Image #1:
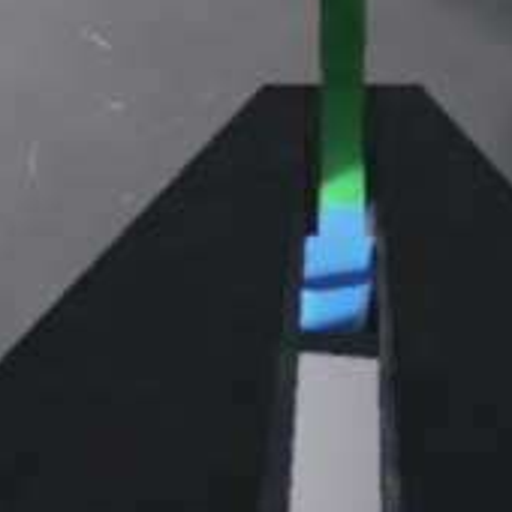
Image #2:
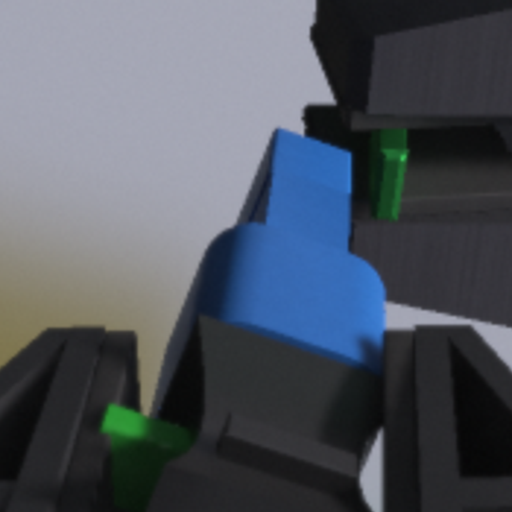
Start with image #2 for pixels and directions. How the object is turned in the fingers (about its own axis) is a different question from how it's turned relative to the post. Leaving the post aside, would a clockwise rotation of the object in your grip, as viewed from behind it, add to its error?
Yes

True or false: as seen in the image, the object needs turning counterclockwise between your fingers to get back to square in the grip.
True

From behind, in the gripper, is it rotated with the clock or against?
with

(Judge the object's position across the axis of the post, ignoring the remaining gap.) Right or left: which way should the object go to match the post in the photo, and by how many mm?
Right, 7.8 mm

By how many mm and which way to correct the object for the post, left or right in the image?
7.8 mm right

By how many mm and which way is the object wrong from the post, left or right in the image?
7.8 mm left

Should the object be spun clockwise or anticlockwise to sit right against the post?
anticlockwise

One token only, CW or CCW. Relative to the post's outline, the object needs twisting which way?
CCW

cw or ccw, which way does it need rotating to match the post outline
ccw

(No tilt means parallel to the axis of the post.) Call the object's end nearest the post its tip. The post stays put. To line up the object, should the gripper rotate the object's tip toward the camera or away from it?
Rotate the tip 6° toward the camera.
